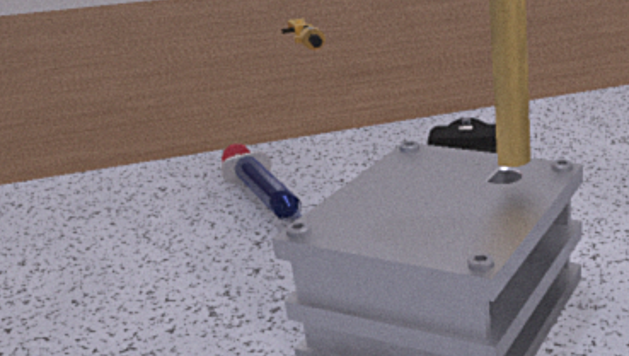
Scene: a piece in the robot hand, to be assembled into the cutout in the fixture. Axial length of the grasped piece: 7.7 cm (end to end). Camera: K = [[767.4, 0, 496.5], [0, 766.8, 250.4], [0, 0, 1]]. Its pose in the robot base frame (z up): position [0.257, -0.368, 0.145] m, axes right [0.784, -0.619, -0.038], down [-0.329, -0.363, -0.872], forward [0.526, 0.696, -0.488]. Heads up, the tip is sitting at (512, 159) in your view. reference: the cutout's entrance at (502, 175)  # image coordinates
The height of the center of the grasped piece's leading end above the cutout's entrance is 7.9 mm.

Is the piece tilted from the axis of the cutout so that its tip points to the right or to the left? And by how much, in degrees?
0.8° right
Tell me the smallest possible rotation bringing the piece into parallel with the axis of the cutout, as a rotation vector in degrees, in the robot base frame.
[0, 1, 0]
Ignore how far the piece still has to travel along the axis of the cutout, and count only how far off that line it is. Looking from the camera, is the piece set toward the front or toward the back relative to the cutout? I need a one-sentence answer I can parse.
It is set toward the front.
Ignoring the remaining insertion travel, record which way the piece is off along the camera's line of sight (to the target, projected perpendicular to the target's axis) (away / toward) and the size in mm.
Toward, 6.0 mm
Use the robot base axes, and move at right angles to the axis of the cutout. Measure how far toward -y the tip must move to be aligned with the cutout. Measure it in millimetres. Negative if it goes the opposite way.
-6.6
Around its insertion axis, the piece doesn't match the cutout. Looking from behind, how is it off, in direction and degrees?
Counter-clockwise by 8.1°
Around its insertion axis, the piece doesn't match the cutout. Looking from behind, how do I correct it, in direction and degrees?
Clockwise by 8.1°
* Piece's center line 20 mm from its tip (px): (509, 97)
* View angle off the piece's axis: 67.3°
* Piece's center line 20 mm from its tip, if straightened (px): (510, 97)
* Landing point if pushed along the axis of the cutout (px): (512, 183)
